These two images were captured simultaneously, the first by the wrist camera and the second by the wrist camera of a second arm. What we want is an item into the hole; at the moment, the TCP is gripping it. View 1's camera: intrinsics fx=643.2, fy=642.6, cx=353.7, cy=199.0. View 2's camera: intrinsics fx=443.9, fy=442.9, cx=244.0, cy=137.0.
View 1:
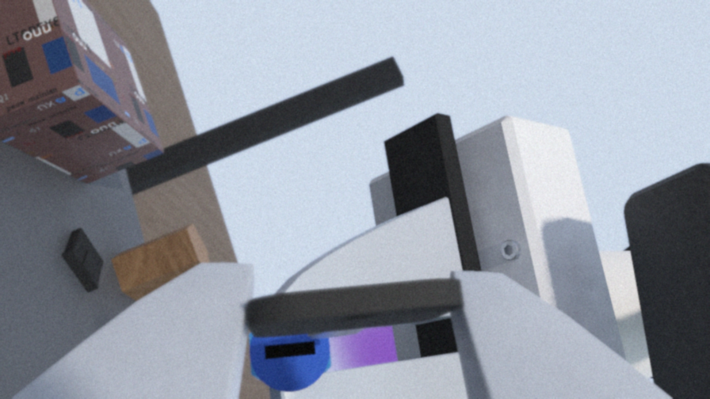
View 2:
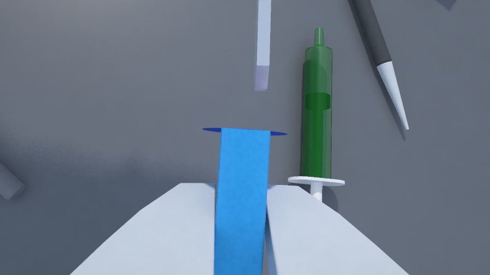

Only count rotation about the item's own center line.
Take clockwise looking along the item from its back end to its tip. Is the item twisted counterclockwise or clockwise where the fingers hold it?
counterclockwise
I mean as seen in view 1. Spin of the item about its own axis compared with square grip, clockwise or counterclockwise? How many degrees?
8° counterclockwise
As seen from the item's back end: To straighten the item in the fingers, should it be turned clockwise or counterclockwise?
clockwise
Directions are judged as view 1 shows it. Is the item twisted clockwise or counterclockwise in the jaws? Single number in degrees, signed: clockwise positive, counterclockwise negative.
-8
